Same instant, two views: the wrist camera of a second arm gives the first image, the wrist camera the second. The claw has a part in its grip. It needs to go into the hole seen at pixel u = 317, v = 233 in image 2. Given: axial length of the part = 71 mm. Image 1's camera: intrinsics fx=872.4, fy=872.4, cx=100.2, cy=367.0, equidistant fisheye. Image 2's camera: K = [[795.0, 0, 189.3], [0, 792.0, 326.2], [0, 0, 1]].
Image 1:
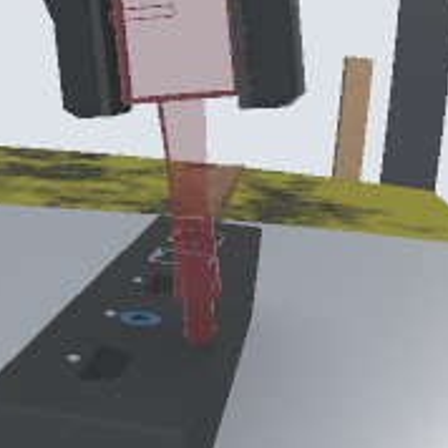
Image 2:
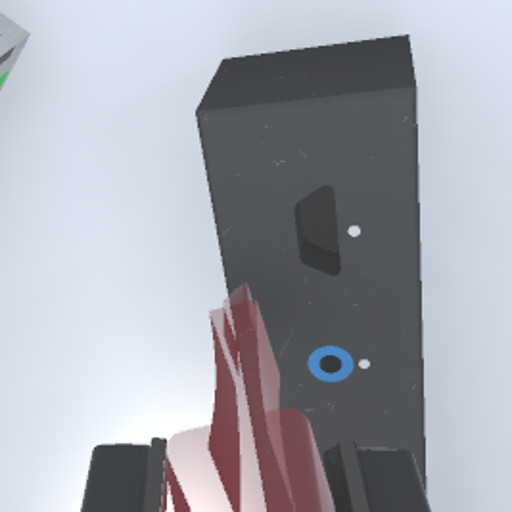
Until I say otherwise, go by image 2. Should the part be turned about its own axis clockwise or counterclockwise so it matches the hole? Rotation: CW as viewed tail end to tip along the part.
clockwise
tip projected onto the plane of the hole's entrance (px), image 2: (246, 307)
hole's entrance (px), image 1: (107, 364)
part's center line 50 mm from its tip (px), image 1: (178, 63)
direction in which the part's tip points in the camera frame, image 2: [0.03, -0.53, 0.85]

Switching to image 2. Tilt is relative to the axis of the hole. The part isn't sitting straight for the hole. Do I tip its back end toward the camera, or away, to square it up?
Away

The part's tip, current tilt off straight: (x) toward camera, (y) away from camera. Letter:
y
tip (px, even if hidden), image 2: (243, 317)
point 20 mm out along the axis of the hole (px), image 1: (114, 254)
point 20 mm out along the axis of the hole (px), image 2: (310, 294)
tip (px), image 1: (201, 331)
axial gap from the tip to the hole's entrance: 3.7 mm
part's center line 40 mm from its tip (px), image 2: (252, 464)

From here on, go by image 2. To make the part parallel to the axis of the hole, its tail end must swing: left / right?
left
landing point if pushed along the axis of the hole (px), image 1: (199, 349)

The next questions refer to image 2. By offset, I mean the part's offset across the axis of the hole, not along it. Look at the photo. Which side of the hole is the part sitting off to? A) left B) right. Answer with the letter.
A

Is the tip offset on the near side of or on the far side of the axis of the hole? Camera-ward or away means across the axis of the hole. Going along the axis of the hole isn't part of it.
far side

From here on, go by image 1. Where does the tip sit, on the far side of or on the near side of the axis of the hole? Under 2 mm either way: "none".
far side

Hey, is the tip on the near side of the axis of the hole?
no
